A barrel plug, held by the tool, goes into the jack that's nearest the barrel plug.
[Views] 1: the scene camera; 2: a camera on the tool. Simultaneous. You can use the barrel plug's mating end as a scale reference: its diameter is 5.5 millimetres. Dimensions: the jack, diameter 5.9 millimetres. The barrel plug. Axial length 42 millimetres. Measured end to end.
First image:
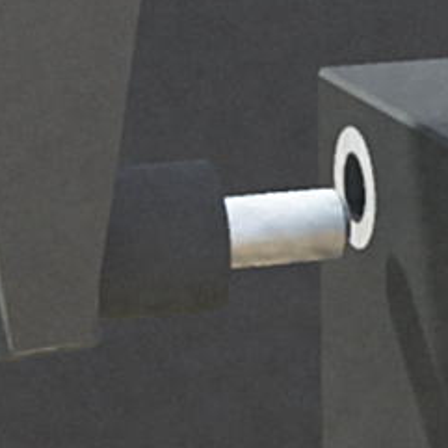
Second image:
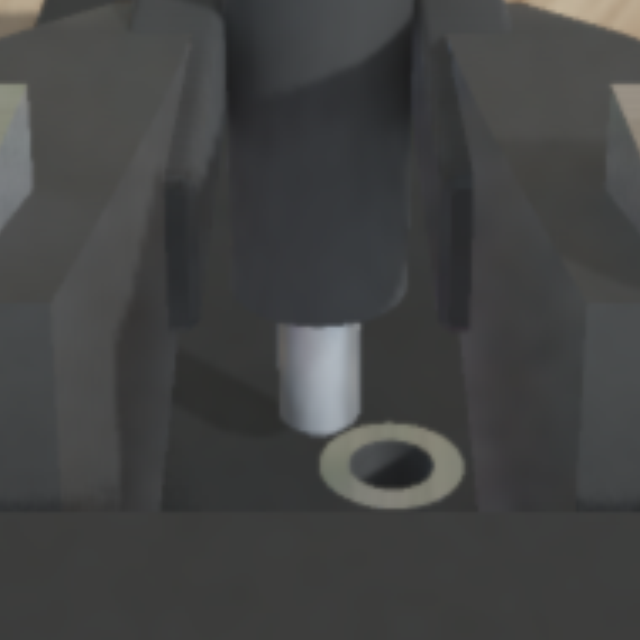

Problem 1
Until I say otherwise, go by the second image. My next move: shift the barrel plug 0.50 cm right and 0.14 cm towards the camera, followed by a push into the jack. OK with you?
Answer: Yes. It's already straight, so go ahead.
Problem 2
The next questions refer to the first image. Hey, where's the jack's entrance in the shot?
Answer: (354, 187)
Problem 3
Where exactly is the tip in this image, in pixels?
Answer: (343, 222)
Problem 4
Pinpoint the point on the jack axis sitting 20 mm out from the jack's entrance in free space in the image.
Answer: (116, 208)
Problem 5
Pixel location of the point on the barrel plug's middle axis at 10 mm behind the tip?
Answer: (222, 233)
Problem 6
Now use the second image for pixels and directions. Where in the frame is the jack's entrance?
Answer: (391, 465)
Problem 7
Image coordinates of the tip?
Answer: (318, 420)
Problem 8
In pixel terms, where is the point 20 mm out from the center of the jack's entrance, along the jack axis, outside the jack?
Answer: (396, 207)
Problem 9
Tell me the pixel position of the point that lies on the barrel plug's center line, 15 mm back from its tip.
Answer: (318, 228)
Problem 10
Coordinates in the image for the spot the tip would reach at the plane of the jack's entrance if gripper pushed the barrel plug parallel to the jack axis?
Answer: (318, 452)
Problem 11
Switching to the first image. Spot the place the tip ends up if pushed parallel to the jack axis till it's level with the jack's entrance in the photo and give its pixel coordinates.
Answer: (375, 219)
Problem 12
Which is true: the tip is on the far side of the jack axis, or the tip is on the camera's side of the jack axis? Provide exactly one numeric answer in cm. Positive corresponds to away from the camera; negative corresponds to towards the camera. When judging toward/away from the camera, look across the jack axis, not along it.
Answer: -0.45
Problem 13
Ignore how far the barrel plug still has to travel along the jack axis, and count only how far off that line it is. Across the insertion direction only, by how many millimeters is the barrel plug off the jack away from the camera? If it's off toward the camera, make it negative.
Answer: -4.5 mm
